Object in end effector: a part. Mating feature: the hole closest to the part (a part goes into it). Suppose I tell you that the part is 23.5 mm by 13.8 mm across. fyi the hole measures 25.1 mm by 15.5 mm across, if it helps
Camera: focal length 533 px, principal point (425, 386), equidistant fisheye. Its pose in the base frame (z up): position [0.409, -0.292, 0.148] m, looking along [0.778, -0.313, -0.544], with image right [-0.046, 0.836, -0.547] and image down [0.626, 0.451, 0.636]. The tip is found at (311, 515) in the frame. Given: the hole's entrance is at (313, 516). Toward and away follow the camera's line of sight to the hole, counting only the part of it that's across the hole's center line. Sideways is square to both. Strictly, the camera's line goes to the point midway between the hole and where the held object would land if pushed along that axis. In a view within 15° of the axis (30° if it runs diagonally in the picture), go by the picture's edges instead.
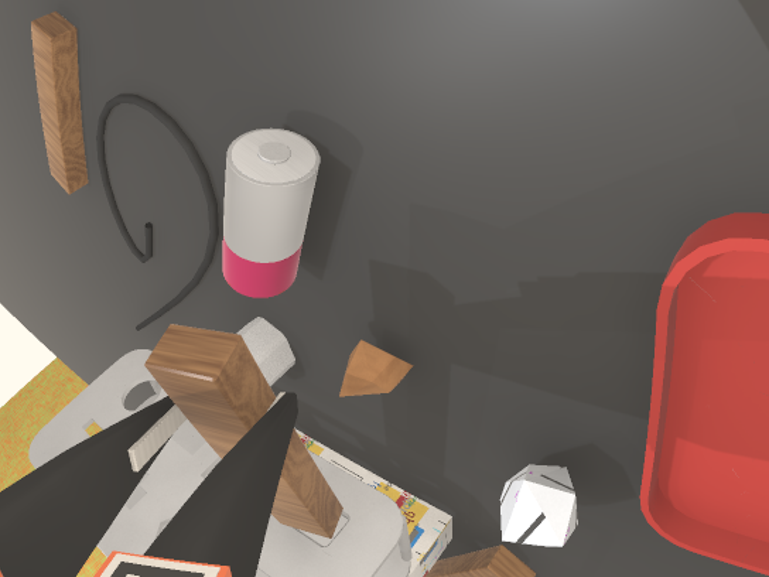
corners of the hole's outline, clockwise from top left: (302, 487), (349, 517), (325, 546), (278, 514)
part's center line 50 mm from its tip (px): (266, 456)
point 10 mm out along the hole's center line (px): (307, 503)
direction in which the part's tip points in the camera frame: [0.11, 0.58, 0.81]
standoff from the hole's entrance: 1.2 mm
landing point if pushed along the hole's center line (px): (312, 517)

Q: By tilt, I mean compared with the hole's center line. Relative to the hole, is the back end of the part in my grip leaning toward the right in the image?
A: No

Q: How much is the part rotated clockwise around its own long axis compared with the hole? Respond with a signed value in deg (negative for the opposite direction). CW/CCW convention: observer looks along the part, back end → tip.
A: -16

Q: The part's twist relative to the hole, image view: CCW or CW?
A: CCW

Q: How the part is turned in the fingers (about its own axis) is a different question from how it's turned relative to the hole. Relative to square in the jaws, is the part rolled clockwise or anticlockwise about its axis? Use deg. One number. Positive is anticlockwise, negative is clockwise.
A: -15

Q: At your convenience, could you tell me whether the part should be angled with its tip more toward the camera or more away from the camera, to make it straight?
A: Toward

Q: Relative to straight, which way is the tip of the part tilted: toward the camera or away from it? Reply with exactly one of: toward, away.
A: away

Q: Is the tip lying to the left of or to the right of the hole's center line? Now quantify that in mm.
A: left, 0.5 mm

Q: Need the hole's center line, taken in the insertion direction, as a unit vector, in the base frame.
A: [0.99, 0.11, 0.00]

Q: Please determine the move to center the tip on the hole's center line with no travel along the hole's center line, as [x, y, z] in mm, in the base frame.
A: [0.0, 0.0, -0.6]

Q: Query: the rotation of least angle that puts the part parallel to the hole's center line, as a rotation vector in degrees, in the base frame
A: [1, -8, 1]
